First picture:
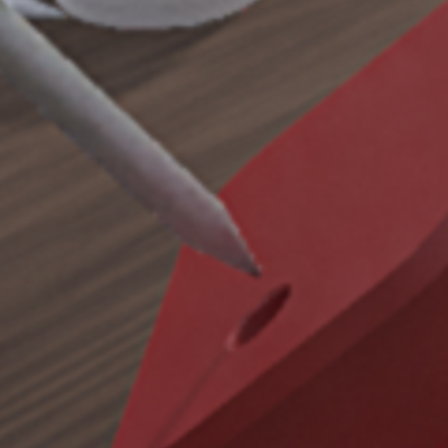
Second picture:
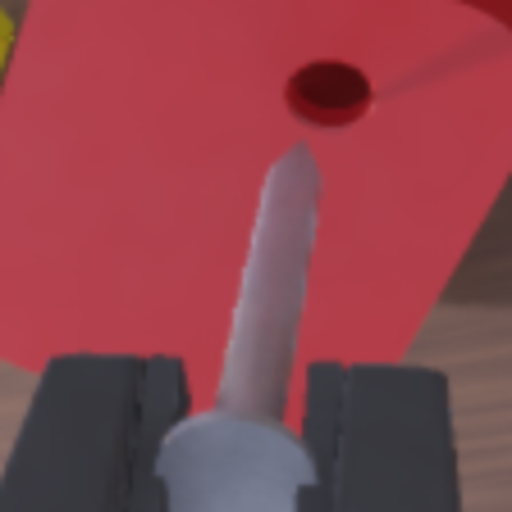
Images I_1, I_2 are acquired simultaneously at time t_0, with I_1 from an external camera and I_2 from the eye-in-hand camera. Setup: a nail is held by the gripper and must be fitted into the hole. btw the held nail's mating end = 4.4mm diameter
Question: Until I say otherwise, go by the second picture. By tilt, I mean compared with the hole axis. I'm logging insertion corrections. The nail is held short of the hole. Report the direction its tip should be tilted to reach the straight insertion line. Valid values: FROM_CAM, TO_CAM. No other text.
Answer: TO_CAM
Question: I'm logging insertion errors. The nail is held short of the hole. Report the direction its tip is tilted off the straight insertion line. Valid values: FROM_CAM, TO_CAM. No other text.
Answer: FROM_CAM
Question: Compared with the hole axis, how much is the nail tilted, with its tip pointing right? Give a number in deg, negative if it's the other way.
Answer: +2
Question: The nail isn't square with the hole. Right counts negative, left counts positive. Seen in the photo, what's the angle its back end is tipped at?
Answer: 2°
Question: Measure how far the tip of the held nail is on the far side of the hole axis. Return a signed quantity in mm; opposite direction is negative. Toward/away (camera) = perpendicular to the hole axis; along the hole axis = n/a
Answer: +3.6
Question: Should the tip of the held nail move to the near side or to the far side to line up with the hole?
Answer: near side
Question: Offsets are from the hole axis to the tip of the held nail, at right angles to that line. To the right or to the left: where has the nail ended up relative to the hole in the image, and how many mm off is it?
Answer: To the left, 1.7 mm
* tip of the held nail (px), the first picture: x=258, y=275
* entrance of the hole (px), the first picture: x=258, y=316
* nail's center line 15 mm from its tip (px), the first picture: x=130, y=157
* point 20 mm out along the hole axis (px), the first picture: x=77, y=148
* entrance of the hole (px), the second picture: x=330, y=96
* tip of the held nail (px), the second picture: x=302, y=142
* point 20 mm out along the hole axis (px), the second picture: x=310, y=265
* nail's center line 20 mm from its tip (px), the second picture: x=275, y=279
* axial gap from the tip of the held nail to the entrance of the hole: 1.6 mm
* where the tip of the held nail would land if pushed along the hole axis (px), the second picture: x=304, y=130
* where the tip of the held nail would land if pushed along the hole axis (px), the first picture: x=272, y=288
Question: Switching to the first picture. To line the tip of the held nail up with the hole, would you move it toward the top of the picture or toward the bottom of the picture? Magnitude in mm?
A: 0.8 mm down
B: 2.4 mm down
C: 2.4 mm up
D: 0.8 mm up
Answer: B
